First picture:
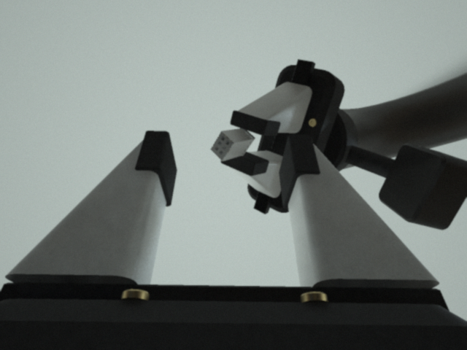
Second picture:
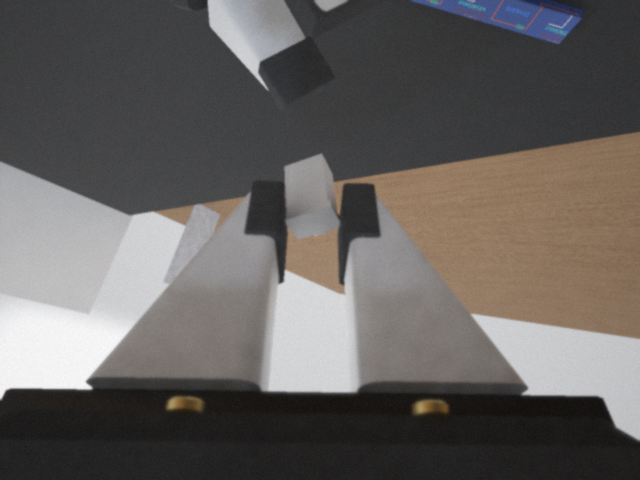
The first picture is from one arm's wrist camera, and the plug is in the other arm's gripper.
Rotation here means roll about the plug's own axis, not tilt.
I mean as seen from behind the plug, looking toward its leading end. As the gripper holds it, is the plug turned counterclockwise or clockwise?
counterclockwise
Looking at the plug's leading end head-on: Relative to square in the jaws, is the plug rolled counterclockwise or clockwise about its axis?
clockwise
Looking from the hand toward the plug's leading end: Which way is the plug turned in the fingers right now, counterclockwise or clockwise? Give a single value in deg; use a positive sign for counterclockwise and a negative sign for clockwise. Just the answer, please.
23
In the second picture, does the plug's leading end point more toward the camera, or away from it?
away
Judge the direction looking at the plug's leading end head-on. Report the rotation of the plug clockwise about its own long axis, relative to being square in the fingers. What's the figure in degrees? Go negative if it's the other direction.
23
